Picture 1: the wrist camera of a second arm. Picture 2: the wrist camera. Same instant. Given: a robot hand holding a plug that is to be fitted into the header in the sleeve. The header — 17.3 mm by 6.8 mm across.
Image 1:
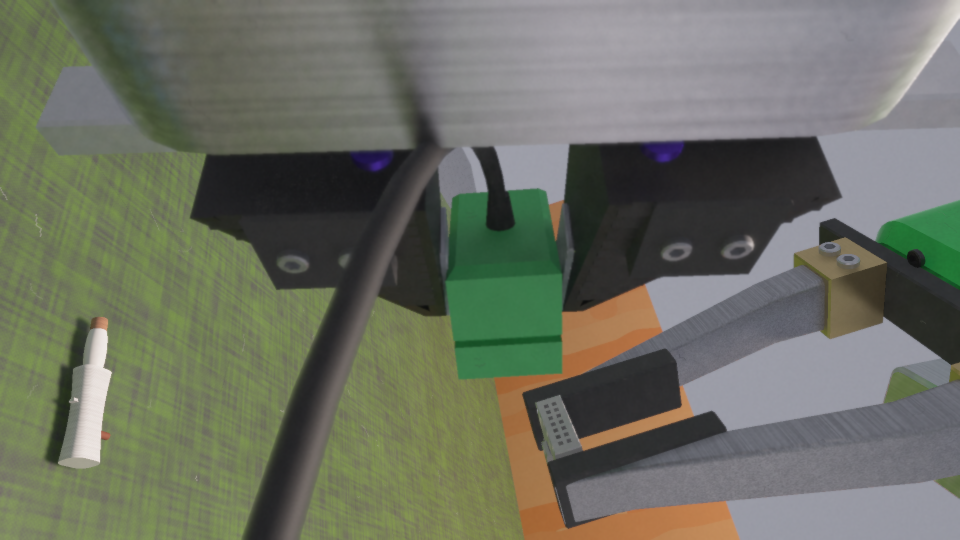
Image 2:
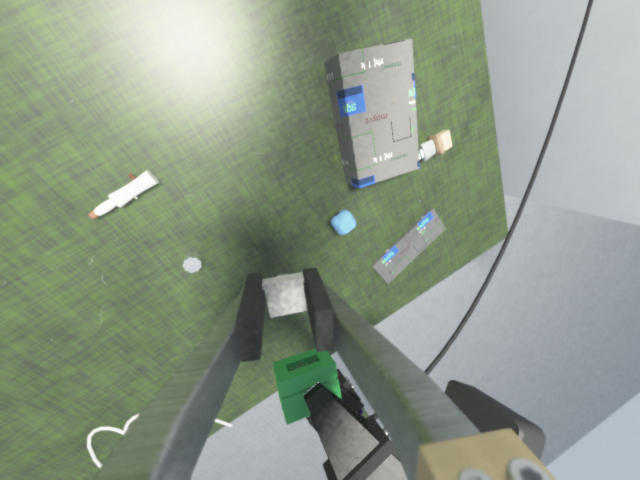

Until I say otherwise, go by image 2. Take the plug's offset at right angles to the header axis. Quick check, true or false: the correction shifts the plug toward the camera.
False

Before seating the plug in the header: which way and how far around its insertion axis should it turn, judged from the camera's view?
counterclockwise 11°

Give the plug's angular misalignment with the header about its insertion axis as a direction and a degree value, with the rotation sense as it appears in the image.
clockwise 11 deg

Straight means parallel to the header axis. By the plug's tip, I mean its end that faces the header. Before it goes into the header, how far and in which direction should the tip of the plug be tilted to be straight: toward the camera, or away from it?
9° toward the camera

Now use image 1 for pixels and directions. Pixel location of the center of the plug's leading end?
(557, 422)

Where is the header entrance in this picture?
(507, 325)

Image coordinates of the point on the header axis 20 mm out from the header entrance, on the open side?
(512, 396)

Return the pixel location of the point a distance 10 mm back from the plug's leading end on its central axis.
(563, 449)

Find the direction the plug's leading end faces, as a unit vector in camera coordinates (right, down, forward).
[-0.22, -0.80, -0.56]

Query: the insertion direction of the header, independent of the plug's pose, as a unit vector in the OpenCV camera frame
[-0.08, -0.83, -0.56]

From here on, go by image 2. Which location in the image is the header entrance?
(302, 362)

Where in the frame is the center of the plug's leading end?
(288, 310)

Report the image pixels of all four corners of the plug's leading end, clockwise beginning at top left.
(270, 310), (305, 304), (307, 310), (270, 318)

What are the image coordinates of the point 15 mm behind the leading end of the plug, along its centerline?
(283, 281)

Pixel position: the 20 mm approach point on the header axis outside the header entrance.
(296, 327)

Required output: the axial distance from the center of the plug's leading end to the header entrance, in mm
33.4 mm

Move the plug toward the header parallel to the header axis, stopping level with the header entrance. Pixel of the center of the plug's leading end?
(300, 375)

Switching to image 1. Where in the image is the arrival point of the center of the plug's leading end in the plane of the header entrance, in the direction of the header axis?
(555, 311)
